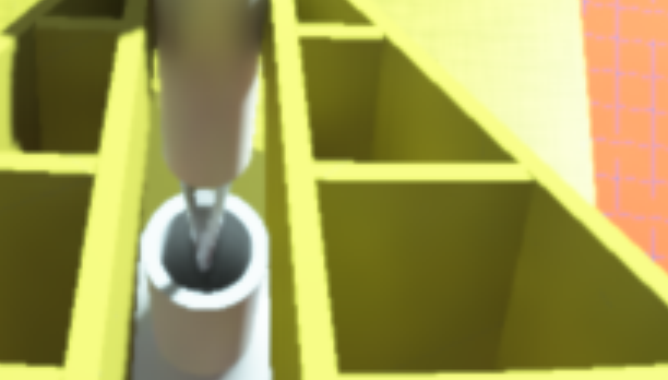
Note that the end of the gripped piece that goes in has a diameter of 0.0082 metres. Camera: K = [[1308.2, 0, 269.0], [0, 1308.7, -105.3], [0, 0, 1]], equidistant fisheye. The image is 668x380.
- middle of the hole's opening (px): (205, 248)
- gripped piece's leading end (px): (204, 266)
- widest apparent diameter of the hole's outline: 96 px
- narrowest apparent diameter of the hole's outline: 90 px
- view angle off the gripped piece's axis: 17°
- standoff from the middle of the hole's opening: 0.2 mm
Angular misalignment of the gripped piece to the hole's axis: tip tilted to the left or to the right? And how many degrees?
0°
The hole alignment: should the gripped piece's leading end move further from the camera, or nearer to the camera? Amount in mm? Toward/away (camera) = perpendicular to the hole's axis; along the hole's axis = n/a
3.0 mm further
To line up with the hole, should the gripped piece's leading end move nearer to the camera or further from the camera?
further
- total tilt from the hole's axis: 0°
